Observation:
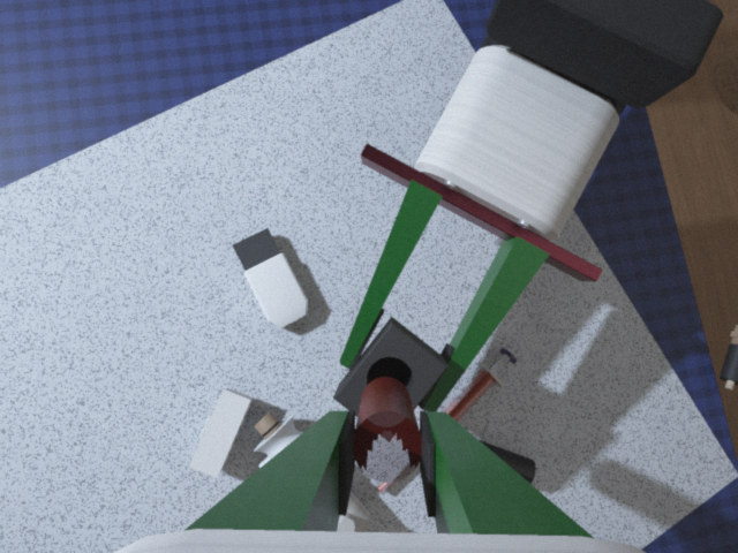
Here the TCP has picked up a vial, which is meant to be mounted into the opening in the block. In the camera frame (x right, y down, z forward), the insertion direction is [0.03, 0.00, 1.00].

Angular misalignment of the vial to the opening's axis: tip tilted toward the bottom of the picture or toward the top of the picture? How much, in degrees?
Down, 3 deg

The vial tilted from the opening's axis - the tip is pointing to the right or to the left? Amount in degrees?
Left, 1 deg

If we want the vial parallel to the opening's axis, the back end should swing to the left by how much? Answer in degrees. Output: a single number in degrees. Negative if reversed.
+1

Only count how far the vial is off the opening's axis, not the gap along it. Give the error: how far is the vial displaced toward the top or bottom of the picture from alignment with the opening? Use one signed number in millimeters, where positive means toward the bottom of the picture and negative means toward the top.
+4 mm

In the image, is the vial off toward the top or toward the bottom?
Bottom
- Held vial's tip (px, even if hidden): (385,401)
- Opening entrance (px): (389,380)
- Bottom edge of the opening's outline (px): (389,403)
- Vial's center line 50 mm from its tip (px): (387,440)
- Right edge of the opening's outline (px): (413,380)
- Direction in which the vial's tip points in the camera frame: [0.02, 0.06, 1.00]
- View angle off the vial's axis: 11 deg
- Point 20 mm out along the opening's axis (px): (390,392)
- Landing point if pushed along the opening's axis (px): (386,389)
